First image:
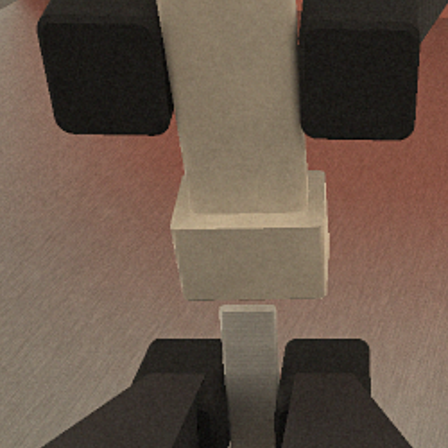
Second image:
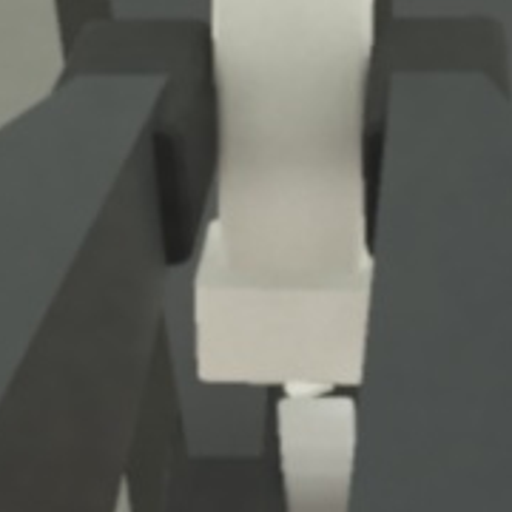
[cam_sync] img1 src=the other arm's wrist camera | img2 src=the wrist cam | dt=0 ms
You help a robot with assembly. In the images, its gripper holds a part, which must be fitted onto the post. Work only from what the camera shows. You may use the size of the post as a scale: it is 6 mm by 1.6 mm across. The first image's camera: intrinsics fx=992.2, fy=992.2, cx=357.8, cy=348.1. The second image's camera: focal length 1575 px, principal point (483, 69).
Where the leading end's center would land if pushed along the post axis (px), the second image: (298, 390)
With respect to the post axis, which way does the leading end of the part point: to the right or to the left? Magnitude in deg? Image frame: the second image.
Left, 3°
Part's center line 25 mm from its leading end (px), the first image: (231, 33)
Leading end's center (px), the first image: (258, 271)
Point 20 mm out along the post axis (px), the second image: (305, 220)
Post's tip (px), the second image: (316, 405)
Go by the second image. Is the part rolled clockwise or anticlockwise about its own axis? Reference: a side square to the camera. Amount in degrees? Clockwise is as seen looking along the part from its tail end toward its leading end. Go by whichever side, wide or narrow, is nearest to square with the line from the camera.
Clockwise, 5°
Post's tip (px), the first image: (247, 308)
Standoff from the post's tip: 5 mm
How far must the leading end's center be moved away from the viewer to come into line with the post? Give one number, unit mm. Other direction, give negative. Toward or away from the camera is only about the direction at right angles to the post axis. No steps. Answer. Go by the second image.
-2
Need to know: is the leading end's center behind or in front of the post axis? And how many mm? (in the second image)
Behind, 2 mm
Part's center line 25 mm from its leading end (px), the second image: (293, 62)
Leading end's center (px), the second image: (295, 347)
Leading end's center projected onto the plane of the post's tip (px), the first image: (260, 315)
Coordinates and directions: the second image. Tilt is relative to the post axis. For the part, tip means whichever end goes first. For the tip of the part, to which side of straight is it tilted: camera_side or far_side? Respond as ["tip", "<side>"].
["tip", "camera_side"]
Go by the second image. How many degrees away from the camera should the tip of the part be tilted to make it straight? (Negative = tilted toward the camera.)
11°
